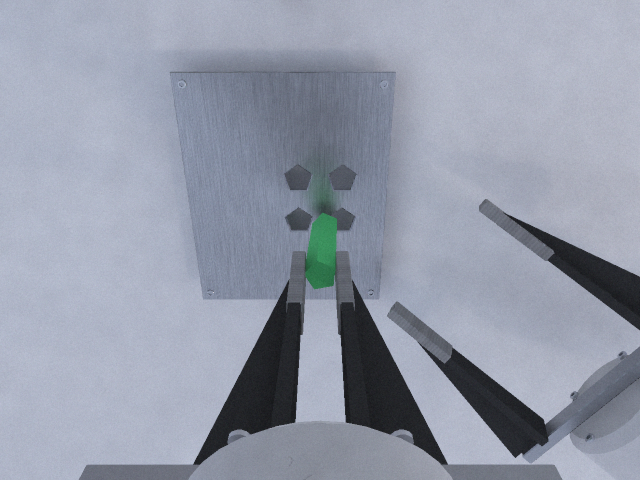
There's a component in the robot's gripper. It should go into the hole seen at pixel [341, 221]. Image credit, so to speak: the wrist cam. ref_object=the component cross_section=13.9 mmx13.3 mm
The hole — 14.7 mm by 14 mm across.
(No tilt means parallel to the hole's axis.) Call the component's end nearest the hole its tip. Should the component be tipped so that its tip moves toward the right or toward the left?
Its tip should move toward the left.
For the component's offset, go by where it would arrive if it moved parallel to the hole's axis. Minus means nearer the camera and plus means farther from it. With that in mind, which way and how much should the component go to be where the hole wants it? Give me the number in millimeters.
+2.4 mm
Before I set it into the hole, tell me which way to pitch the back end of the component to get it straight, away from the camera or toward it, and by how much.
Away from the camera by 3°
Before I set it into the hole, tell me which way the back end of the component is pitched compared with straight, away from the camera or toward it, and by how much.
Toward the camera by 3°
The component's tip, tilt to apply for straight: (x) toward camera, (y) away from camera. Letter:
x
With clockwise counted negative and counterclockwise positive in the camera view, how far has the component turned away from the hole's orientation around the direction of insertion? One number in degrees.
+13°
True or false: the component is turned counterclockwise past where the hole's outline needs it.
True
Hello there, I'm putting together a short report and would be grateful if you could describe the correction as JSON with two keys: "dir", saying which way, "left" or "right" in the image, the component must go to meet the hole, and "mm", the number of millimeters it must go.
{"dir": "right", "mm": 9.0}
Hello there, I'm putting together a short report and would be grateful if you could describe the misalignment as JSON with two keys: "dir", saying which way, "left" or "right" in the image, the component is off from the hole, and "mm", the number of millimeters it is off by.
{"dir": "left", "mm": 9.0}
